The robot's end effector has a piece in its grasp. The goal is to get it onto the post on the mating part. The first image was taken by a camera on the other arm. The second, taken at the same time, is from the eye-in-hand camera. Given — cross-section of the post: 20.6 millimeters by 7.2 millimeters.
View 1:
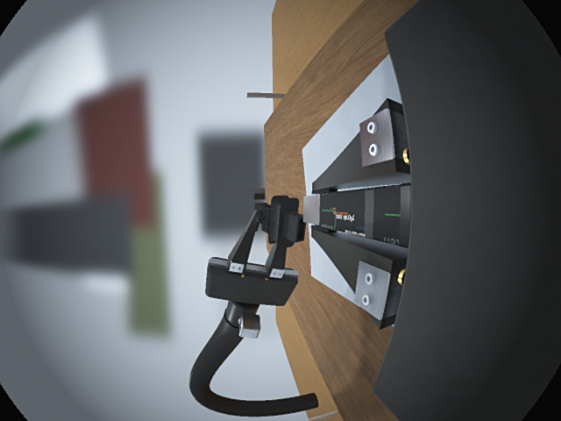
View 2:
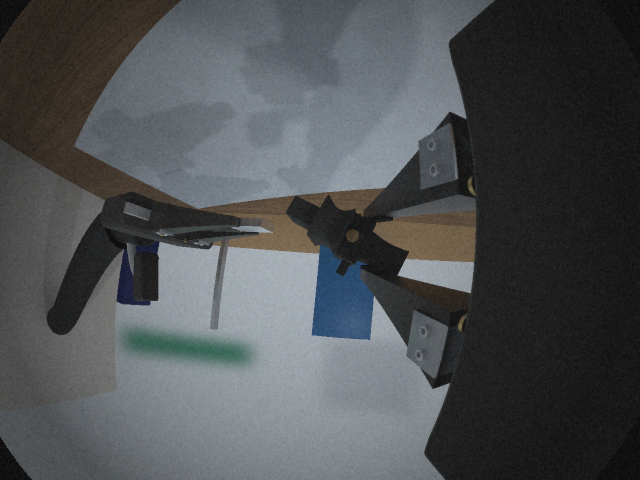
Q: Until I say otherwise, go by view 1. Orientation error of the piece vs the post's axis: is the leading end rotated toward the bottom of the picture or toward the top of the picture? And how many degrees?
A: Down, 6°

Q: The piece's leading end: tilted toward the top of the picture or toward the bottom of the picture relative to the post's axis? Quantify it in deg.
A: Down, 6°

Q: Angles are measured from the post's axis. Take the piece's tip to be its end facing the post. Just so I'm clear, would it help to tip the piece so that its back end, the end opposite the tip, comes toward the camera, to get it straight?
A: No

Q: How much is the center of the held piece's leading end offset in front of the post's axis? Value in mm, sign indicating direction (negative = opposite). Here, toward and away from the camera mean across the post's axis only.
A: -9.7

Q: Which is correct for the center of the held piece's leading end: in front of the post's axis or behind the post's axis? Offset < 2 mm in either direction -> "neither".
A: Behind

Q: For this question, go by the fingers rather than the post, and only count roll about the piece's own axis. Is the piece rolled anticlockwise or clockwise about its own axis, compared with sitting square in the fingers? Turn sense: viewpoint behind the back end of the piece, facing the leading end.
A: Clockwise
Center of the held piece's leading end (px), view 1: (301, 229)
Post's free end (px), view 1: (307, 209)
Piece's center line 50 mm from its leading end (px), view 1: (271, 216)
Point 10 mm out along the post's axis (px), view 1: (303, 208)
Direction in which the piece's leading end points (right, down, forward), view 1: [0.58, 0.22, -0.78]
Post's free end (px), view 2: (267, 225)
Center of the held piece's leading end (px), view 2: (294, 209)
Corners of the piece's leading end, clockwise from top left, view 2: (295, 195), (302, 207), (293, 222), (285, 212)
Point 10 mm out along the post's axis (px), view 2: (279, 225)
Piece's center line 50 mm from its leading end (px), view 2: (363, 246)
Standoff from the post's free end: 29.8 mm
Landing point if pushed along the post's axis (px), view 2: (255, 210)
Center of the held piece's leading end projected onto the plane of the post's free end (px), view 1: (313, 233)
